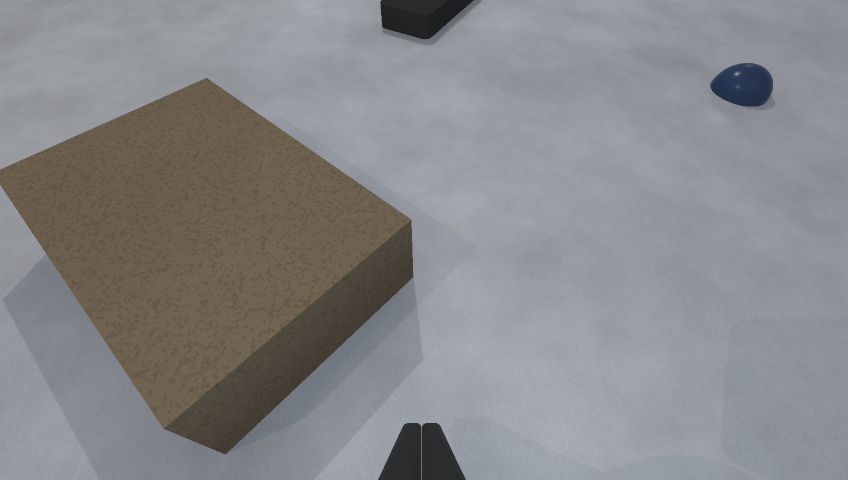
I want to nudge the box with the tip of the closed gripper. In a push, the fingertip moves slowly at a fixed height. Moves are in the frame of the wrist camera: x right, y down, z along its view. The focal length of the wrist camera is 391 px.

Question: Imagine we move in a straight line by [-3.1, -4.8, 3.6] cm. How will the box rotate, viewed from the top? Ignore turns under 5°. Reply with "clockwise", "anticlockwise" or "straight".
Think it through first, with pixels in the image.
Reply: The push goes from [421, 430] to [340, 257].
In the image, it goes mostly up.
The center of mass is at [214, 227].
The push's line passes right of the center of mass.
Pushing up, right of the center of mass, turns it counterclockwise.
Answer: anticlockwise

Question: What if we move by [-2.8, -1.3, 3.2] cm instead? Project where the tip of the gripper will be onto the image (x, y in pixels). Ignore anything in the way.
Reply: [347, 354]

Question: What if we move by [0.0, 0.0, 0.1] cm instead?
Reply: [421, 427]

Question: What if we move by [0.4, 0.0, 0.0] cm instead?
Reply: [434, 431]
